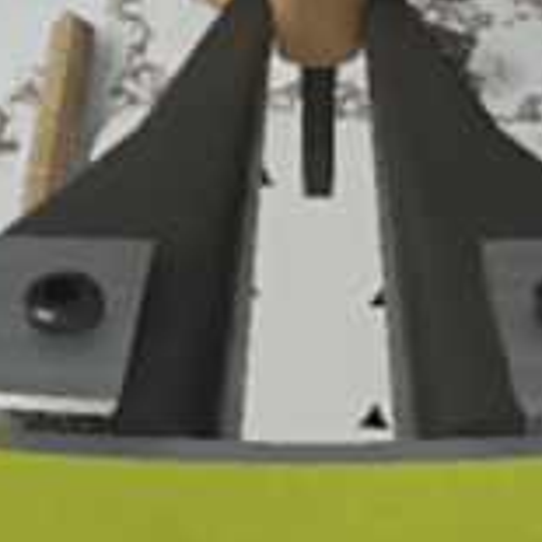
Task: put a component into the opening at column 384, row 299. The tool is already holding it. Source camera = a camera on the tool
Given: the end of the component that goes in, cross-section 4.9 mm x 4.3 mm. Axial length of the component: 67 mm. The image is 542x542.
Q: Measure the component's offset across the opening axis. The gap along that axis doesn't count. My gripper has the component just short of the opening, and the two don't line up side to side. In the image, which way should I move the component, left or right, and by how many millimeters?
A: Right, 12.1 mm

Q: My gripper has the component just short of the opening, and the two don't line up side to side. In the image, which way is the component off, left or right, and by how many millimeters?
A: Left, 12.1 mm
